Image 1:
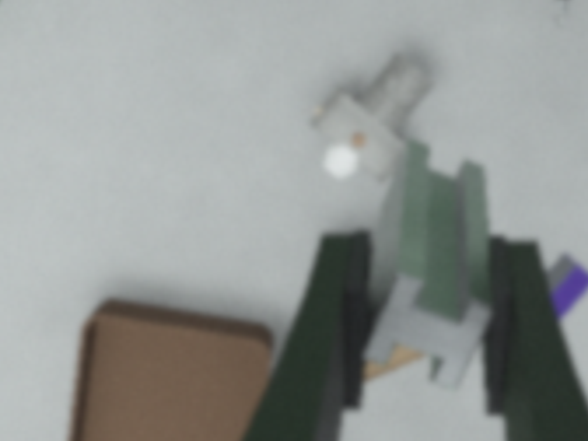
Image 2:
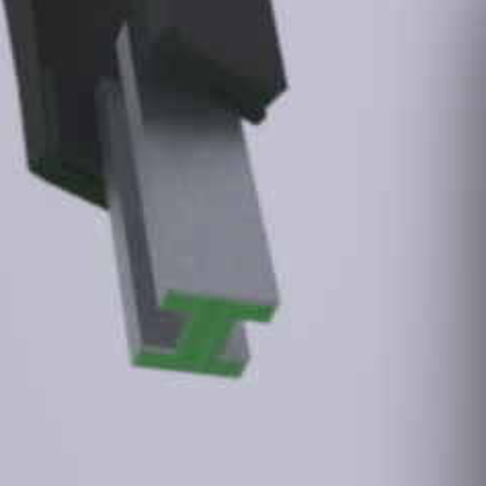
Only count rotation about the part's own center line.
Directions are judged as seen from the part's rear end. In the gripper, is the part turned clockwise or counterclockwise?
Clockwise
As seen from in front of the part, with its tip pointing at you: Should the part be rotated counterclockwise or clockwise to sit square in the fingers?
Clockwise
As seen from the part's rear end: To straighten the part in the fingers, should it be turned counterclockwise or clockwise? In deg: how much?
Counterclockwise, 20°
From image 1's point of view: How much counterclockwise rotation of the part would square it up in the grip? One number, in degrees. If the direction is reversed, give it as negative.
20
